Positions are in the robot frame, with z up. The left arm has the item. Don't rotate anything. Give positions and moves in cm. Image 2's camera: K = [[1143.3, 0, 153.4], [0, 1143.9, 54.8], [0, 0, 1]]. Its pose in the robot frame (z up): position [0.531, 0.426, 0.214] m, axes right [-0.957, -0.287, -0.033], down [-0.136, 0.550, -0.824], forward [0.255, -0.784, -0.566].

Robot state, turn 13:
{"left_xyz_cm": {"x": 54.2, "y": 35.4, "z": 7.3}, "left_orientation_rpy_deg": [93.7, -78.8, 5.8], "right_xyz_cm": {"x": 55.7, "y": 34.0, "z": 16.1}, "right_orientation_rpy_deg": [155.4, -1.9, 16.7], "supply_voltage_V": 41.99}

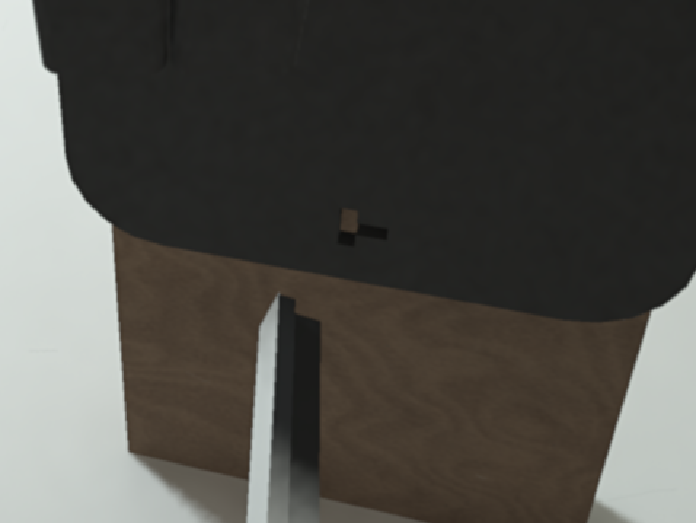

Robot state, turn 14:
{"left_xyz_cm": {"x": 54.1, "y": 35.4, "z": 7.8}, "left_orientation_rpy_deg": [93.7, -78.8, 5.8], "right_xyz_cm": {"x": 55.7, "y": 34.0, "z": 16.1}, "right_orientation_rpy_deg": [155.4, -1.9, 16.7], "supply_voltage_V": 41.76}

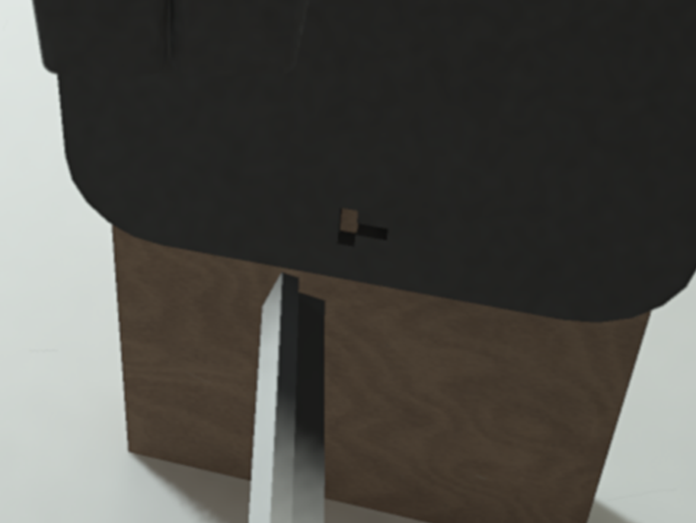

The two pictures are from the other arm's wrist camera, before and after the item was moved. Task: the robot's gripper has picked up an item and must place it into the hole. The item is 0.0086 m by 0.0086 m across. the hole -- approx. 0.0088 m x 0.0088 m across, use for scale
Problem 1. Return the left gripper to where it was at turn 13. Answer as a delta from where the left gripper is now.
{"x": 0.1, "y": 0.0, "z": -0.5}
